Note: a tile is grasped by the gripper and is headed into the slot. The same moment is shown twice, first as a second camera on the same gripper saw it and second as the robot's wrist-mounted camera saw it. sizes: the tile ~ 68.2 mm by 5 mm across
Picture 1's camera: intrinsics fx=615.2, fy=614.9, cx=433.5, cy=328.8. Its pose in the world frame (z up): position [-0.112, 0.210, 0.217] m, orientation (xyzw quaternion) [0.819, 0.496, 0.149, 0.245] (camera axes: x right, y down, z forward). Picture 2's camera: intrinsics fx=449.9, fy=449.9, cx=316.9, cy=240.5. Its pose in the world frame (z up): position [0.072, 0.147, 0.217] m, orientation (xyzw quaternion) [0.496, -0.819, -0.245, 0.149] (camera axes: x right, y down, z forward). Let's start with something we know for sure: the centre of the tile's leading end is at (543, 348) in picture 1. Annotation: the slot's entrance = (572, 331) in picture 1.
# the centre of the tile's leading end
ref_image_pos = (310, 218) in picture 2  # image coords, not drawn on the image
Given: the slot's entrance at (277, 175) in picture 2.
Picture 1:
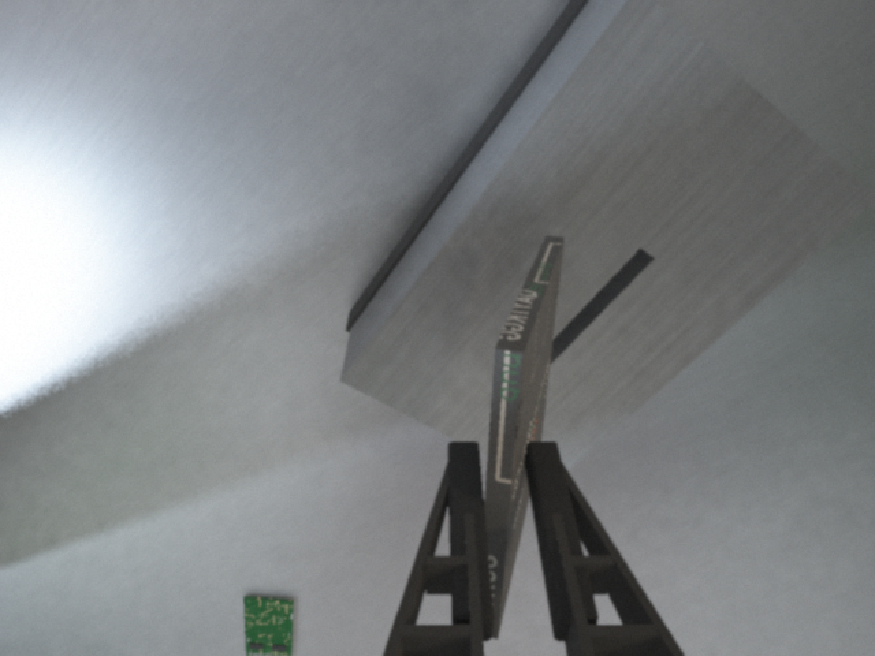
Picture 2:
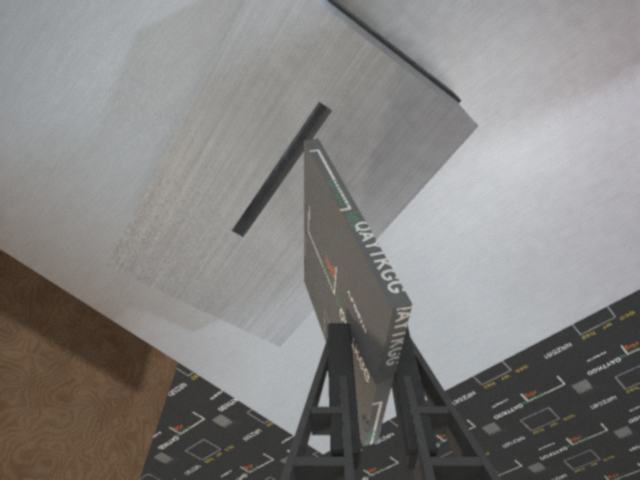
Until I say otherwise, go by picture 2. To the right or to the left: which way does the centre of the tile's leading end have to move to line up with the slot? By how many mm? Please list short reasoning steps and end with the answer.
Leading end at (310, 218), slot at (277, 175)
Gap along the axis ≈ 21.2 mm
Pushed straight in, it lands at (310, 192)
Its miss has a component of 34.4 px to the right
Scale that way ≈ 2.4 px/mm
Offset = 34.4 / 2.4 = 14.3 mm
Answer: left, 14.3 mm
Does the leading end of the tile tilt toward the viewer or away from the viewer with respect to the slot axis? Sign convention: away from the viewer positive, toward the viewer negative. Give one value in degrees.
-7
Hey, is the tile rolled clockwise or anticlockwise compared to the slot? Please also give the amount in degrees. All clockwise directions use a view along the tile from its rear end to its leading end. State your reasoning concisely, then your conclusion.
Across its leading end, its midline runs from (303, 219) to (316, 217)
Matched to the slot, that would run from (304, 216) to (315, 220)
So it's rolled about 34° anticlockwise
Answer: anticlockwise, 34°
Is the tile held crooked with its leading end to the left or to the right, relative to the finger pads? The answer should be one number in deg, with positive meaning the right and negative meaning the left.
-16
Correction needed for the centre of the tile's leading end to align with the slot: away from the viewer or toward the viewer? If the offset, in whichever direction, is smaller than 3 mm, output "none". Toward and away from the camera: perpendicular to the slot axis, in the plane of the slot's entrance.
toward
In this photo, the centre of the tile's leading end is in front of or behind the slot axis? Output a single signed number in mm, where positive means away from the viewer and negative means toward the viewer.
6.4
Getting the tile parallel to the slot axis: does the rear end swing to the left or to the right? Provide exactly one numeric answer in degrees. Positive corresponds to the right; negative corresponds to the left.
-17
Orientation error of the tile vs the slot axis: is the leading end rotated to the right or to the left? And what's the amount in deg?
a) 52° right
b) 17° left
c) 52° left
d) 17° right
b
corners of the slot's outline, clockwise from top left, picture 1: (640, 248), (654, 258), (514, 402), (500, 394)
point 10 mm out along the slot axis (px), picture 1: (578, 348)
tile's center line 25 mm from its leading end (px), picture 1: (531, 388)
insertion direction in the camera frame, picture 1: [0.00, -0.55, 0.84]
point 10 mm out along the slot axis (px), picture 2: (276, 186)
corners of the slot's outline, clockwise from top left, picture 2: (319, 101), (332, 110), (243, 237), (231, 230)
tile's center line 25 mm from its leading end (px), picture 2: (329, 263)
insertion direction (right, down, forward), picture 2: [0.00, -0.55, 0.84]
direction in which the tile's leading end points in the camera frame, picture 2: [-0.28, -0.65, 0.71]
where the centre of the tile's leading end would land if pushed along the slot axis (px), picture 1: (533, 310)
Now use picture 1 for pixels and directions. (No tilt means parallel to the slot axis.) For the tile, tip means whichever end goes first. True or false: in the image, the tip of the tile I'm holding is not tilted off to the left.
True
